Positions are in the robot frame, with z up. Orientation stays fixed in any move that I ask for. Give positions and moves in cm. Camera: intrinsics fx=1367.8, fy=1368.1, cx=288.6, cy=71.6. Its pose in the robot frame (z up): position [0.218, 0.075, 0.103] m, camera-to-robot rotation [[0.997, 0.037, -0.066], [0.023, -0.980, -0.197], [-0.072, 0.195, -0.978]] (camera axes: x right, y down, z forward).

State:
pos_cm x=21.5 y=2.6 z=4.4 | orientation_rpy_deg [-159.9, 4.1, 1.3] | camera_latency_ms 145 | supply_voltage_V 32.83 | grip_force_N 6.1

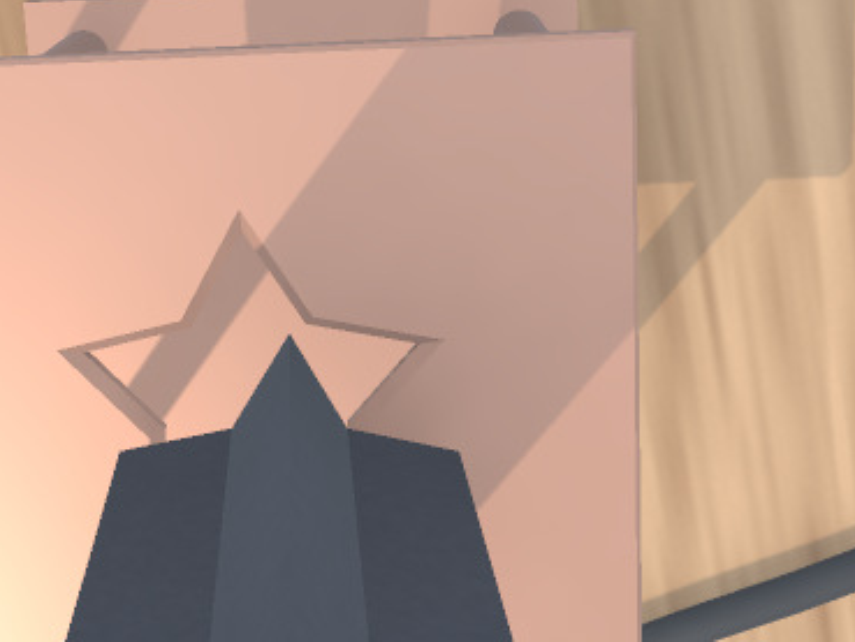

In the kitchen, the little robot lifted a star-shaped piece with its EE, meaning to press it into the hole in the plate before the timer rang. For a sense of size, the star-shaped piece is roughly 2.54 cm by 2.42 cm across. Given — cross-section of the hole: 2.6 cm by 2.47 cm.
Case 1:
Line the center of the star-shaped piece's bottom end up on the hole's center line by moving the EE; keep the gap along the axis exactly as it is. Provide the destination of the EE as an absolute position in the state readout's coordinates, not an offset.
x=21.2 y=3.2 z=4.4

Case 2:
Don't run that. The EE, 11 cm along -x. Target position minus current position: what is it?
x=-11.0 y=0.0 z=0.0

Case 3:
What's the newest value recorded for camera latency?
145 ms
